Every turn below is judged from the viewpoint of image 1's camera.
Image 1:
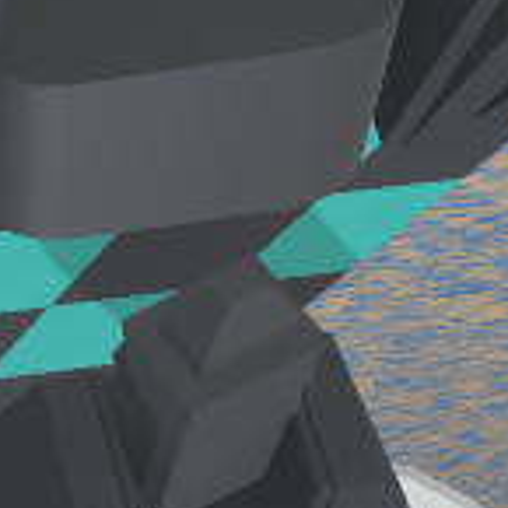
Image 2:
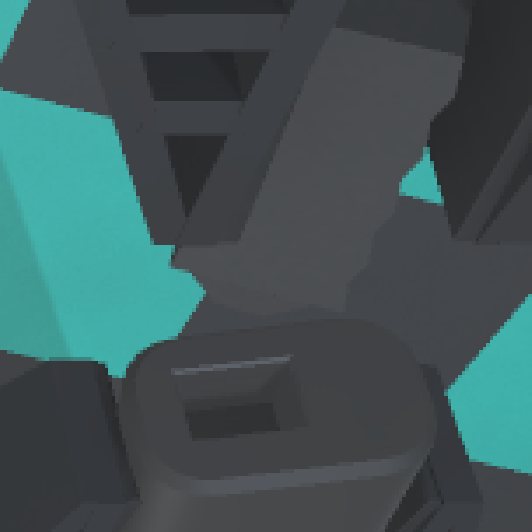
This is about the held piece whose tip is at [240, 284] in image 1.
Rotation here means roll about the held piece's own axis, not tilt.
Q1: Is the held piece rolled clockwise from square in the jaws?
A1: no
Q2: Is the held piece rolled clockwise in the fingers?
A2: no
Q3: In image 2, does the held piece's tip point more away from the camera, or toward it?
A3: away
